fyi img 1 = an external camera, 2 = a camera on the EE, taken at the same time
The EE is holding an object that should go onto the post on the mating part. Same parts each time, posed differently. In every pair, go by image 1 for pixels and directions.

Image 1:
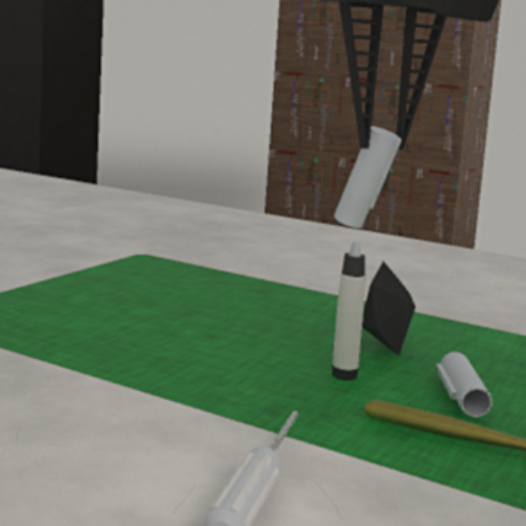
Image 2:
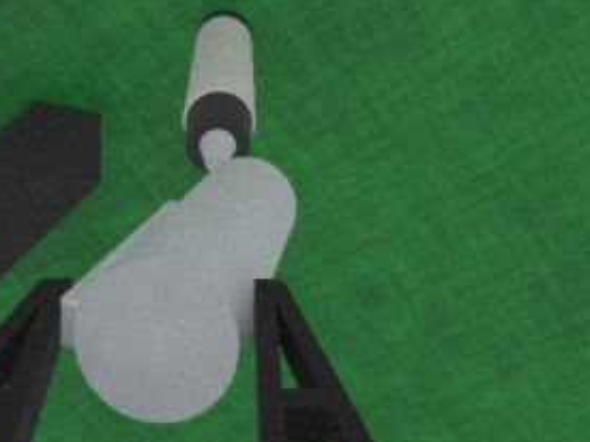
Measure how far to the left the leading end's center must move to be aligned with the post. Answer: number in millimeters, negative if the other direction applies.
-5.8
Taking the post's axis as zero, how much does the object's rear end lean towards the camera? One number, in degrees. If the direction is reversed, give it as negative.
7

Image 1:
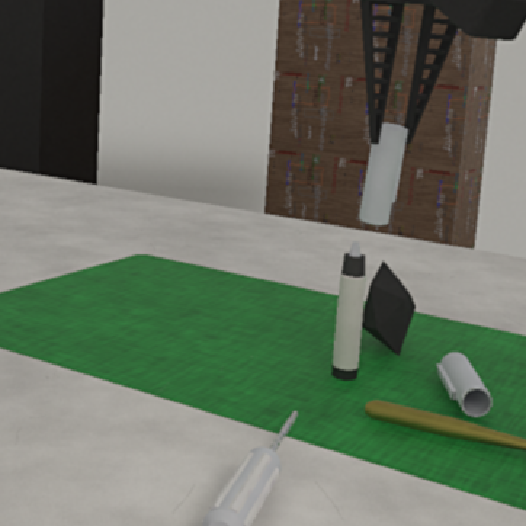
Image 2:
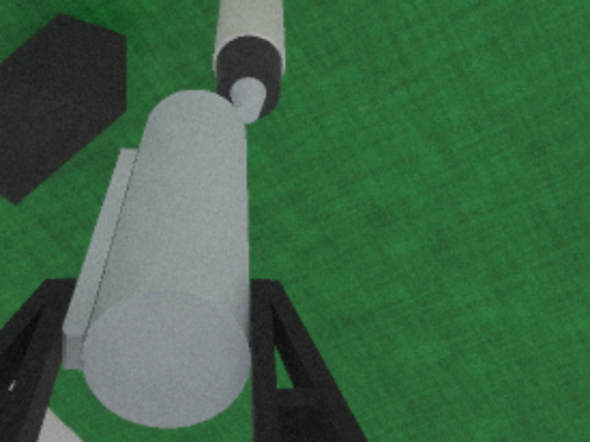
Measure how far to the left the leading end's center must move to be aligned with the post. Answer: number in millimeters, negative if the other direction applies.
9.2
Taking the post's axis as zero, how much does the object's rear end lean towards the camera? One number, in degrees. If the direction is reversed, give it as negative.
8

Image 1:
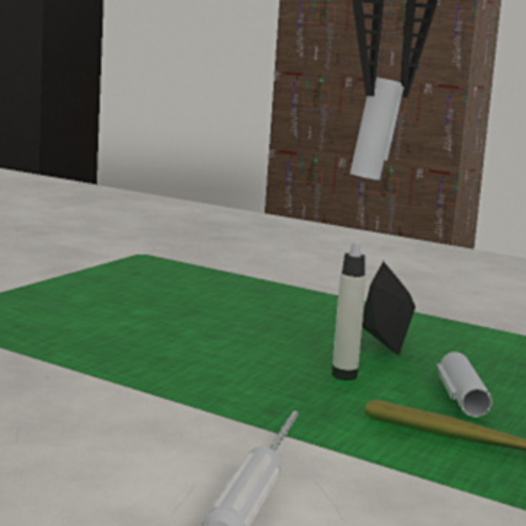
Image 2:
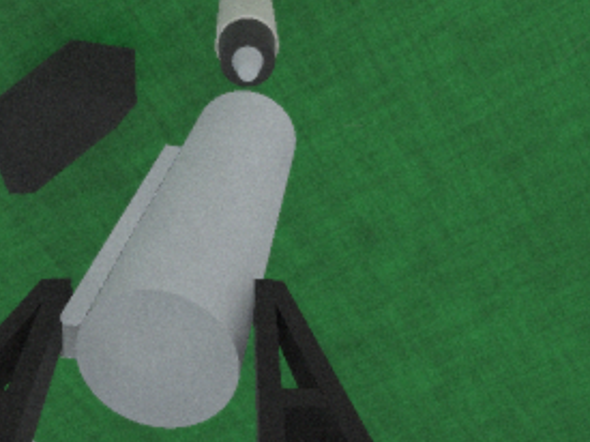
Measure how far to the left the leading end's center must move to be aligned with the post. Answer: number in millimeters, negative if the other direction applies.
1.7
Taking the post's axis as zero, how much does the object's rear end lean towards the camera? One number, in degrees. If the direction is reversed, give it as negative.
-6

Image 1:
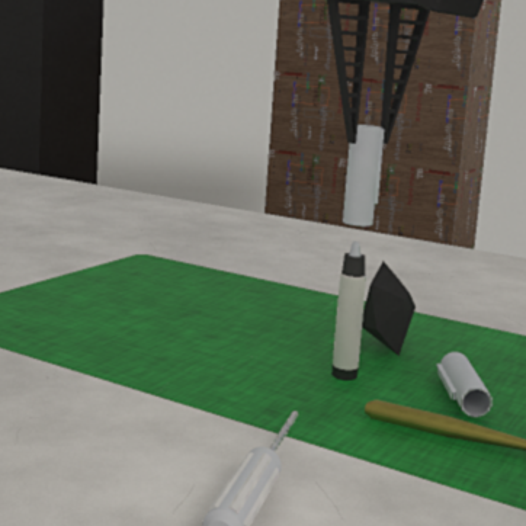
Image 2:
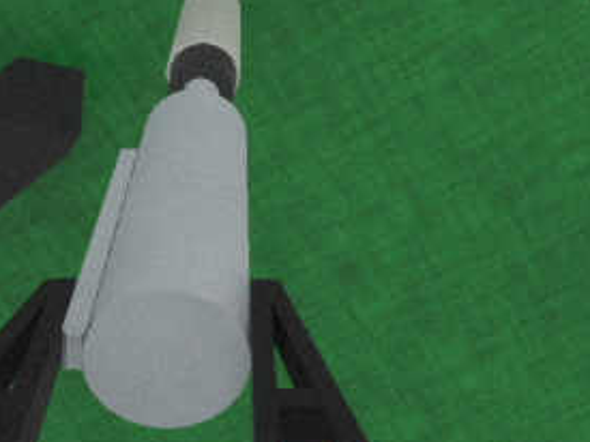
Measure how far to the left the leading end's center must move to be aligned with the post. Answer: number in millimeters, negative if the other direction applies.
0.0
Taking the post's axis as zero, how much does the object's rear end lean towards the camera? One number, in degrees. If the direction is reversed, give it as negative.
0
